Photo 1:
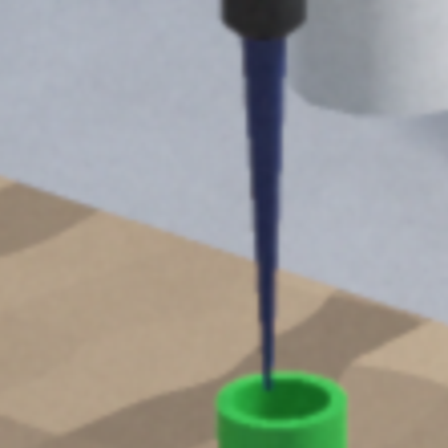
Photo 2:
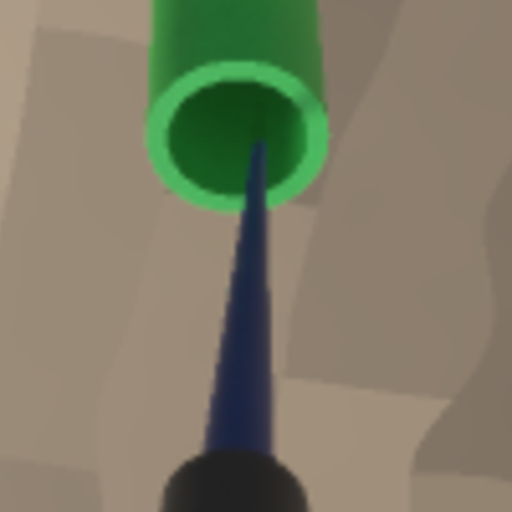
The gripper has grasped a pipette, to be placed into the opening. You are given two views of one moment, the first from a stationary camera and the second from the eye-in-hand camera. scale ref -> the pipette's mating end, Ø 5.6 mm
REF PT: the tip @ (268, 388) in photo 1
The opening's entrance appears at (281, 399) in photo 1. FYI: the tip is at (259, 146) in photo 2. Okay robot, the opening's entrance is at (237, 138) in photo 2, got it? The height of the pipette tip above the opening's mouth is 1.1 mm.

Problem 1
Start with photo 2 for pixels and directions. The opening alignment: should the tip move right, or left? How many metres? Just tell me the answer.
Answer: 0.0019 m left
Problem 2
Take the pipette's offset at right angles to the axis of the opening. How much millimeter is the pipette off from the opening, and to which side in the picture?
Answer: 1.9 mm to the right
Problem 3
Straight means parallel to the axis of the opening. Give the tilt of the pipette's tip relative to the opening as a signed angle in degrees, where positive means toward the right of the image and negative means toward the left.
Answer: +3°
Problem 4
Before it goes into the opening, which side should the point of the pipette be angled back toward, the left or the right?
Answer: It should be angled back toward the left.
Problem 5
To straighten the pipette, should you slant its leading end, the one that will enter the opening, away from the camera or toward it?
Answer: toward
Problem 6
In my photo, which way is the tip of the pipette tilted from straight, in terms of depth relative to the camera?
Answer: Away from the camera
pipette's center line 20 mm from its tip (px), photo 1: (266, 246)
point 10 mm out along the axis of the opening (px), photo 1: (279, 325)
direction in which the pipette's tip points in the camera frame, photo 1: [0.07, 0.85, 0.52]
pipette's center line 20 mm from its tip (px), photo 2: (250, 268)
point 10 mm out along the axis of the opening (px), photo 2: (239, 204)
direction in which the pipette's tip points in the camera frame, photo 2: [0.06, -0.45, 0.89]
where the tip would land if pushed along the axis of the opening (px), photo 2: (258, 139)
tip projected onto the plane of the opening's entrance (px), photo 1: (268, 396)
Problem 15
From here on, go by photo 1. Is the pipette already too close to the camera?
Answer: No
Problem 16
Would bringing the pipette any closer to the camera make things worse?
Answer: No
